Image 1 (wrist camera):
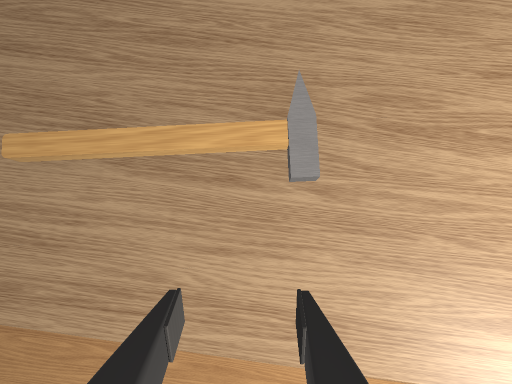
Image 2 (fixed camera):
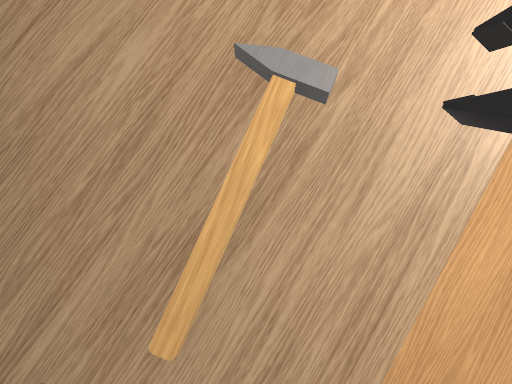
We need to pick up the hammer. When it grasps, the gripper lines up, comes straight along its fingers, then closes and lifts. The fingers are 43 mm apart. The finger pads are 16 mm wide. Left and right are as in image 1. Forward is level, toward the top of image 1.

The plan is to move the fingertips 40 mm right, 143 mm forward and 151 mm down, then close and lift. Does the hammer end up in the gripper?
Yes

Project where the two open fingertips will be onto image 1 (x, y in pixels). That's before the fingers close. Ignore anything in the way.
(275, 99) and (325, 98)

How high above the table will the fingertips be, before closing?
10 mm

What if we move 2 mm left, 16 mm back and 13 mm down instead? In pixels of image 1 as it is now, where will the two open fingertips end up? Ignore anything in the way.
(186, 337) and (290, 338)

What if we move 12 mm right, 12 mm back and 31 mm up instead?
(195, 373) and (348, 376)

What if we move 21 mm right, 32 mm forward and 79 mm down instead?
(248, 224) and (318, 225)

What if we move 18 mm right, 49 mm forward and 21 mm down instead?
(235, 185) and (330, 185)

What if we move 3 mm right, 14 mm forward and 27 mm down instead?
(205, 261) and (298, 261)

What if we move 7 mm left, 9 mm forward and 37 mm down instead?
(187, 269) and (274, 269)

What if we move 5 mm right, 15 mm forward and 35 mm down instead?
(210, 258) and (298, 259)

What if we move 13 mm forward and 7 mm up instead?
(179, 272) and (297, 272)
